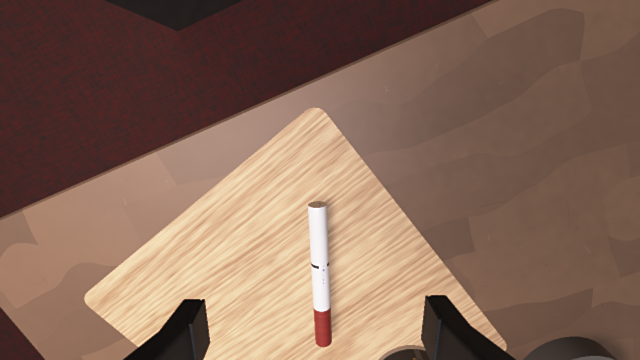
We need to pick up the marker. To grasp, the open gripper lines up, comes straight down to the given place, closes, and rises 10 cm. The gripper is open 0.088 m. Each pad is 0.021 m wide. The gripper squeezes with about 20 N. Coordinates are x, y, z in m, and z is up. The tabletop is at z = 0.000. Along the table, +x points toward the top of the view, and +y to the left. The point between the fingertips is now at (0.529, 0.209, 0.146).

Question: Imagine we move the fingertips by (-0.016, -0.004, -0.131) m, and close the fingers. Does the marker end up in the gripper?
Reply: No.

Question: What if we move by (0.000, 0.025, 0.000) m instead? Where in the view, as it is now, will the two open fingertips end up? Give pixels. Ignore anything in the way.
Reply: (146, 321) and (362, 318)

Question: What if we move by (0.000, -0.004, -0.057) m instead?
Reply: (246, 251) and (396, 249)

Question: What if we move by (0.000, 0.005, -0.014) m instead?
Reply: (206, 298) and (401, 295)

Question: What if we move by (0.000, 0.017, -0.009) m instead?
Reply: (174, 306) and (377, 303)
